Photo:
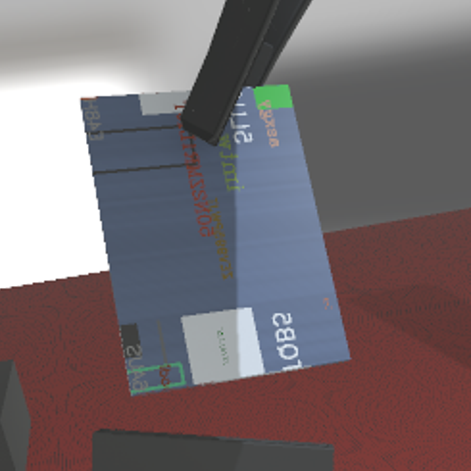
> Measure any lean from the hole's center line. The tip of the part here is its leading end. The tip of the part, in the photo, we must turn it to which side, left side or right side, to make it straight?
left

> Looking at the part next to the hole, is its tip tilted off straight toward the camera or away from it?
Its tip is tilted off toward the camera.

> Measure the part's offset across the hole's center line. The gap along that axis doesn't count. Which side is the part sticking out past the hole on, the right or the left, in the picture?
right

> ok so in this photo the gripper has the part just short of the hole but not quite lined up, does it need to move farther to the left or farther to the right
farther to the left

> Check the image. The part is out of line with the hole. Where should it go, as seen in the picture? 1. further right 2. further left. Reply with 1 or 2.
2
